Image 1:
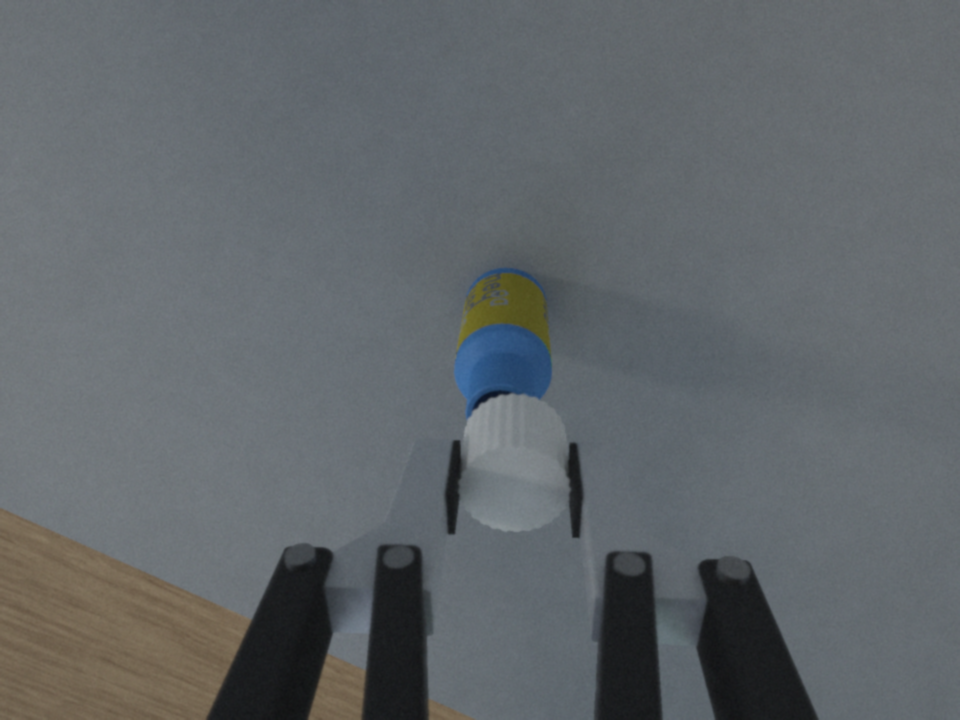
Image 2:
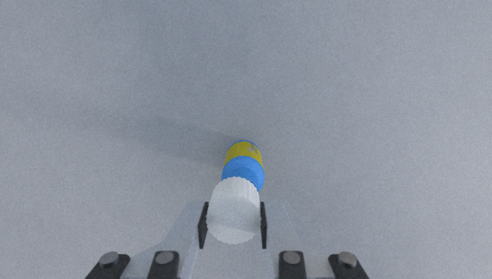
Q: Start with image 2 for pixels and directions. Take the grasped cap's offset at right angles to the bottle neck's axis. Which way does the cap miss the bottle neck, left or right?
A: left
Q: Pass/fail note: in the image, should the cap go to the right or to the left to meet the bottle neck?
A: To the right
